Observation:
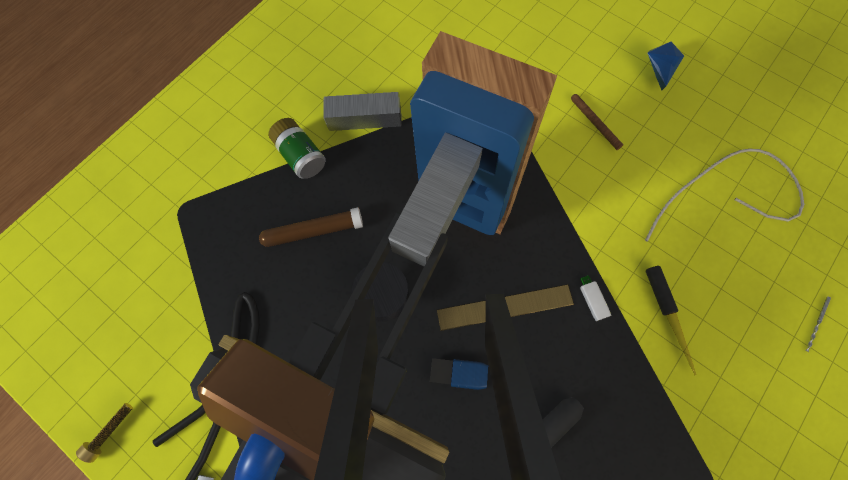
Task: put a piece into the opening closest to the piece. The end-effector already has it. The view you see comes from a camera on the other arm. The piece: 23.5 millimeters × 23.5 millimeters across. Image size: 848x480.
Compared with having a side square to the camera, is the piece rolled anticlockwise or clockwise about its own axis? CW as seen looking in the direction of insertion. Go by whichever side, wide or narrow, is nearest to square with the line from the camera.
anticlockwise
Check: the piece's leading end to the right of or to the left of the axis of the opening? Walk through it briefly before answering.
Tip at x=463, y=149, opening at x=475, y=156
Gap along the axis ≈ 0.1 mm
Pushed straight in, it lands at x=463, y=148
Its miss has a component of 14.1 px to the left
Scale that way ≈ 1.69 px/mm
Offset = 14.1 / 1.69 = 8.3 mm
=> left
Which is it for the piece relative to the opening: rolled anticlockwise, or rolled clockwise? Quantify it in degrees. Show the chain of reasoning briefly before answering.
Across its tip, its midline runs from x=446, y=141 to x=479, y=156
Matched to the opening, that would run from x=446, y=142 to x=480, y=156
So it's rolled about 1° clockwise
=> clockwise, 1 degree
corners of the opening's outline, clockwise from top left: x=455, y=136, x=498, y=154, x=493, y=175, x=454, y=158
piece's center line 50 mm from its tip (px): x=426, y=220
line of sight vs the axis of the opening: 63 degrees
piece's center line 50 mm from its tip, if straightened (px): x=426, y=220
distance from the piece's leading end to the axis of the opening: 8.5 mm
